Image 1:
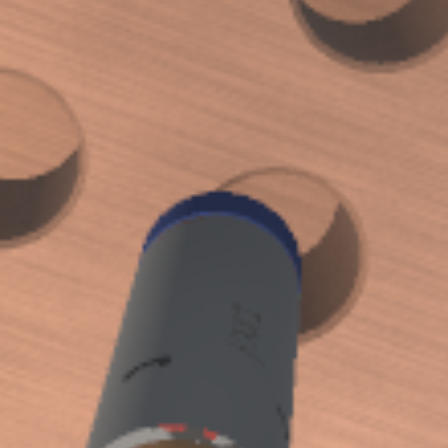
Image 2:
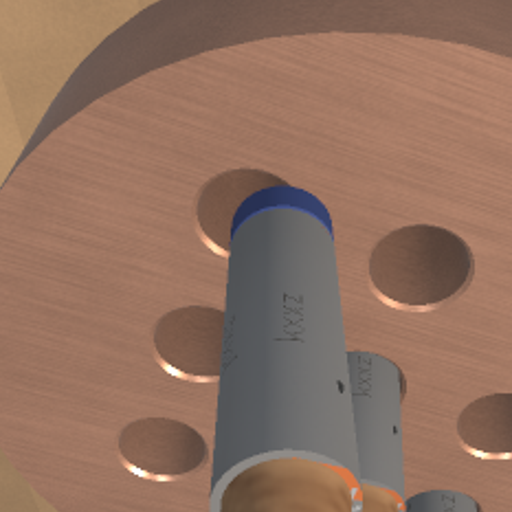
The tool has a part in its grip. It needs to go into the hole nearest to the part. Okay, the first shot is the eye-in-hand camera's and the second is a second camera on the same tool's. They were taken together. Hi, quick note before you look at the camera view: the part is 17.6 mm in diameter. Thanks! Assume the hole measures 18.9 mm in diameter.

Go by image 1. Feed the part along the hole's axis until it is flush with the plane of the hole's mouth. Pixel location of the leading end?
(220, 259)
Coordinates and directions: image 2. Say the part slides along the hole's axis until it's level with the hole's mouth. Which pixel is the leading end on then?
(283, 217)
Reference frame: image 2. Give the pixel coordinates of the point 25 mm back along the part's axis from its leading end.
(283, 310)
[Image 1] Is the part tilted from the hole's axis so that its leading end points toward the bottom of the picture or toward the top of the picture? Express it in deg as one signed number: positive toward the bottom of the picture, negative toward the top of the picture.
-5
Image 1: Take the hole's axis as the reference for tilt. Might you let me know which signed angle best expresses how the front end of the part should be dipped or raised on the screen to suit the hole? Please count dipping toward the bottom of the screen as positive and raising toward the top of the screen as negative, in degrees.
+5°
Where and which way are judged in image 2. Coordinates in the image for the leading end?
(282, 227)
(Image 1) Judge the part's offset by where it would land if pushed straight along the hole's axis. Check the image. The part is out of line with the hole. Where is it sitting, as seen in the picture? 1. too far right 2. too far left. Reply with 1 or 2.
2
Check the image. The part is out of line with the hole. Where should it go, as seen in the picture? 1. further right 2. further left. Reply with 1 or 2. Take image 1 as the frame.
1
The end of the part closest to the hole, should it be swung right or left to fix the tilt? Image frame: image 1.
It should be swung left.
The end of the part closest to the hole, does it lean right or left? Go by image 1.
It leans right.
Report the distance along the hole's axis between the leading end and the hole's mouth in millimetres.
2.9 mm
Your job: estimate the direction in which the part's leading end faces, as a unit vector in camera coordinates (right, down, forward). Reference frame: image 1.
[0.10, -0.29, 0.95]
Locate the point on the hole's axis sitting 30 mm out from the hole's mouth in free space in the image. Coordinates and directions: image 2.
(229, 330)
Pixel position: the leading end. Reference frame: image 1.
(221, 265)
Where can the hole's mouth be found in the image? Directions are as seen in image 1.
(275, 258)
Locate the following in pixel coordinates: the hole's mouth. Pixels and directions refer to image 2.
(249, 217)
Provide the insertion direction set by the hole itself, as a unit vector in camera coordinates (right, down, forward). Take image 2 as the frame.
[0.00, -0.58, 0.82]
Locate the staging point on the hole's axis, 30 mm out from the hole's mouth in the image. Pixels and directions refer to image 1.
(290, 334)
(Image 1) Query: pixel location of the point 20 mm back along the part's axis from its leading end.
(209, 331)
